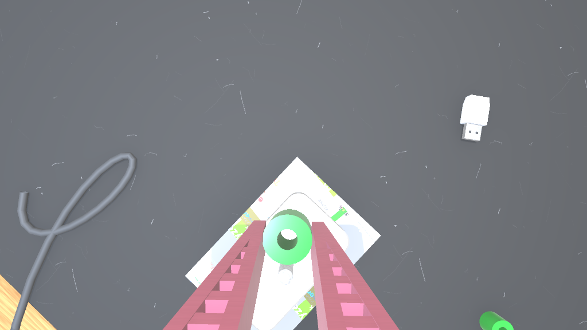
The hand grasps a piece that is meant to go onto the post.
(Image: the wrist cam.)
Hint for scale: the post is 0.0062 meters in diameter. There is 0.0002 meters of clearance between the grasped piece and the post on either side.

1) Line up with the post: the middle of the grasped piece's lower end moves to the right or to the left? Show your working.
Leading end at (289,230), post at (285,278)
Gap along the axis ≈ 8.5 mm
Pushed straight on, it lands at (290,227)
Its miss has a component of 5.1 px to the right
Scale that way ≈ 2.53 px/mm
Offset = 5.1 / 2.53 = 2.0 mm
Answer: Left

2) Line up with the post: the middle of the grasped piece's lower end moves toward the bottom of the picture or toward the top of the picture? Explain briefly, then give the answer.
Leading end at (289,230), post at (285,278)
Gap along the axis ≈ 8.5 mm
Pushed straight on, it lands at (290,227)
Its miss has a component of 51.0 px toward the top of the picture
Scale that way ≈ 2.55 px/mm
Offset = 51.0 / 2.55 = 20.0 mm
Answer: Down

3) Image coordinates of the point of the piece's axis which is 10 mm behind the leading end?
(288,235)

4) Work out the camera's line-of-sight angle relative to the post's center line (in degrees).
17

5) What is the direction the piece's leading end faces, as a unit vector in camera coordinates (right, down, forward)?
[0.04, 0.02, 1.00]
